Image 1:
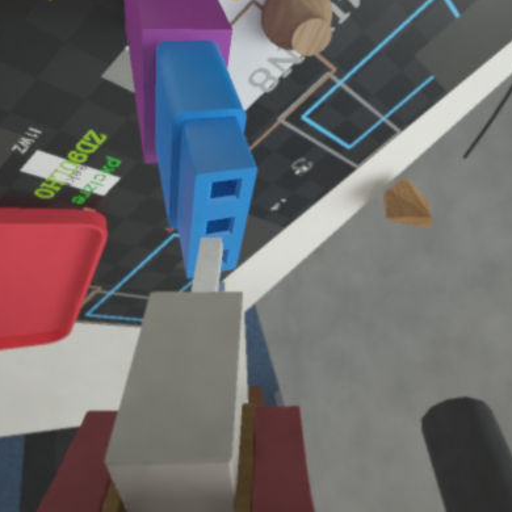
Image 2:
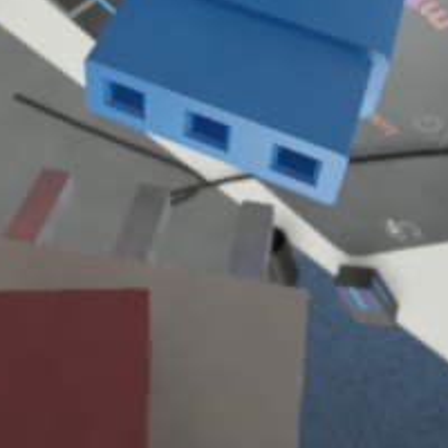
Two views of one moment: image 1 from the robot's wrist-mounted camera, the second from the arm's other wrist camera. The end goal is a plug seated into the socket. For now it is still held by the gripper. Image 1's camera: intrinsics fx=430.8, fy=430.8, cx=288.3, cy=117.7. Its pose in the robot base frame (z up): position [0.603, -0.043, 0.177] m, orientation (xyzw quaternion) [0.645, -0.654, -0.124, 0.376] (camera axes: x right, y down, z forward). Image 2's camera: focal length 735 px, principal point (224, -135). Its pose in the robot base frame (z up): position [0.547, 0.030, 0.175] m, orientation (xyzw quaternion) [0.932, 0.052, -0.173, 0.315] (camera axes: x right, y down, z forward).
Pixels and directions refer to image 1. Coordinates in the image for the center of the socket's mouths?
(218, 228)
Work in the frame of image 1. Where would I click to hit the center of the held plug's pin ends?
(216, 287)
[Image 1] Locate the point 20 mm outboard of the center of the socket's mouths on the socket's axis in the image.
(243, 319)
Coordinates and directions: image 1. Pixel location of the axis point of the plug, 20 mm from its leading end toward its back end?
(201, 399)
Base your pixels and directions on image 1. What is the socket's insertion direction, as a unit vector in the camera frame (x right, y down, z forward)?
[-0.33, -0.65, 0.69]
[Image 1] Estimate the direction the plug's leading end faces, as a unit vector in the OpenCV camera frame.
[-0.03, -0.53, 0.85]
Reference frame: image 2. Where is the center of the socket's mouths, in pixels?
(207, 131)
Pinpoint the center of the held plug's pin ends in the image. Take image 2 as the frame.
(155, 198)
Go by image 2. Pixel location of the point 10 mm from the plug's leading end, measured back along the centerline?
(129, 269)
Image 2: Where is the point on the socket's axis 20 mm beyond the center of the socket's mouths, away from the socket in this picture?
(139, 283)
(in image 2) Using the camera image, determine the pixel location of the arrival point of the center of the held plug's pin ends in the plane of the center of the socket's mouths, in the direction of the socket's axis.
(195, 113)
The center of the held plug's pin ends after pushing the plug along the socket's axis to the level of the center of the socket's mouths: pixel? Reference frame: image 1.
(204, 235)
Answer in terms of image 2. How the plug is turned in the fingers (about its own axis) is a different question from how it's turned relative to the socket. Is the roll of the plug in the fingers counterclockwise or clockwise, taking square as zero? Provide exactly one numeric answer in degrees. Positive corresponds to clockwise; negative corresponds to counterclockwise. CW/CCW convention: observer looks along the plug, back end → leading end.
0
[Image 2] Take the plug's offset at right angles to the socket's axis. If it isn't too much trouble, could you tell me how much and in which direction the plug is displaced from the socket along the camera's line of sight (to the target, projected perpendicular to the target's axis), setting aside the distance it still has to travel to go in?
3 mm toward the camera
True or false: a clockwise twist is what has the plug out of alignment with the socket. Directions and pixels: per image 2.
False
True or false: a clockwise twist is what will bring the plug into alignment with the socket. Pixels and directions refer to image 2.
True
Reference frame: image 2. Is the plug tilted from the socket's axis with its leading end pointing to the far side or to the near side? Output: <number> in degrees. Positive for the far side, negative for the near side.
20
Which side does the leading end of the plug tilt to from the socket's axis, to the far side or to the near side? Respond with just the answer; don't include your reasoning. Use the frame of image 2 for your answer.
far side
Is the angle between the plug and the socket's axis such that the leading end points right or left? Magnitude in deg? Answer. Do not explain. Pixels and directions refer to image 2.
4° left
